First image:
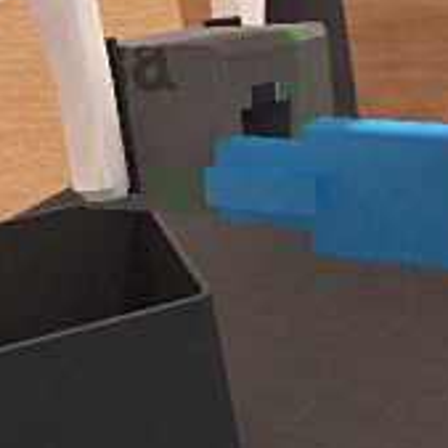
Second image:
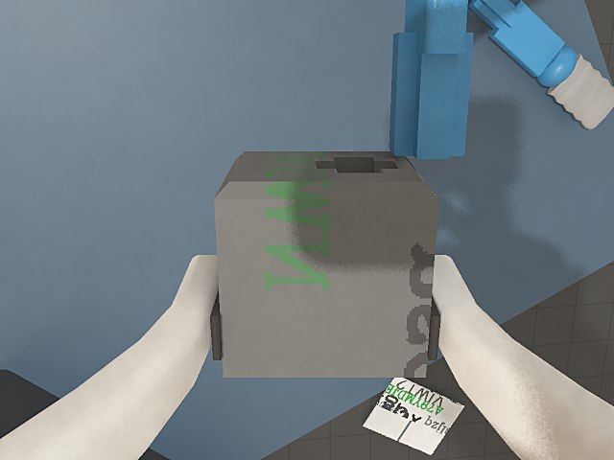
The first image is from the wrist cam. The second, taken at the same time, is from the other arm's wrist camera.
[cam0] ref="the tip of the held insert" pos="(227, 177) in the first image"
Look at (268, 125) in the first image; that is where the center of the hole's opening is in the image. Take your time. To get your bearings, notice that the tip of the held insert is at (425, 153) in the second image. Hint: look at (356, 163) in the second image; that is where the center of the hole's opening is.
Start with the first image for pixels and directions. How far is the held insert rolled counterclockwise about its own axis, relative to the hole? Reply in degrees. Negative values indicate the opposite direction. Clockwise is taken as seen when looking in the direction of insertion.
1
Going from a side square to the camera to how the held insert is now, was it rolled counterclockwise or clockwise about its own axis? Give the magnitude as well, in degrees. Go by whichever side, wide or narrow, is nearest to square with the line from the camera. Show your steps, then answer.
Across its tip, its midline runs from (225, 140) to (230, 213)
Square to the camera, that would run from (231, 140) to (224, 214)
So it's rolled about 16° counterclockwise
=> Counterclockwise, 16°
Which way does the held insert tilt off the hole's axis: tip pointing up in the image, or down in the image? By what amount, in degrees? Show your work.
Tip at (227, 177)
30 mm back along its center line: (415, 195)
If it were straight, that would be at (414, 184)
The difference has a component of 11.2 px down in the image
At about 7.79 px/mm, that's 11.2 / 7.79 = 1.4 mm
Its rear end leans asin(1.4 / 30) = 3° that way, so its tip points up in the image
=> Up, 3°
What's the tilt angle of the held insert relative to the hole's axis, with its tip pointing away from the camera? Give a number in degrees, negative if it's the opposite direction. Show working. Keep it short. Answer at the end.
Tip at (227, 177)
30 mm back along its center line: (415, 195)
If it were straight, that would be at (414, 184)
The difference has a component of 1.0 px farther from the camera
At about 3.77 px/mm, that's 1.0 / 3.77 = 0.3 mm
Its rear end leans asin(0.3 / 30) = 1° that way, so its tip points closer to the camera
=> -1
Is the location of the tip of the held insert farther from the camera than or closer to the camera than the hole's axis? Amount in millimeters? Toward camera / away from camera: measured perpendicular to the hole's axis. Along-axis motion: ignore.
Closer, 10.3 mm
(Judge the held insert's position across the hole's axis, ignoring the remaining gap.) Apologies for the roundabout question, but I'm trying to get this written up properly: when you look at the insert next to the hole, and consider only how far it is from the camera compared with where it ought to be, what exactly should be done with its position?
Move it farther from the camera
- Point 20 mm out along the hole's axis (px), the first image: (386, 126)
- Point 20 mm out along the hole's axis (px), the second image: (360, 24)
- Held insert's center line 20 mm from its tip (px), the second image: (433, 22)
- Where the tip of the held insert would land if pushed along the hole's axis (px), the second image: (425, 156)
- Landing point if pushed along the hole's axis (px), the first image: (225, 177)
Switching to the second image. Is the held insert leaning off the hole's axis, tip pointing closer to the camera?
Yes
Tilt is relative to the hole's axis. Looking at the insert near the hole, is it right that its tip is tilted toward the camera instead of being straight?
Yes
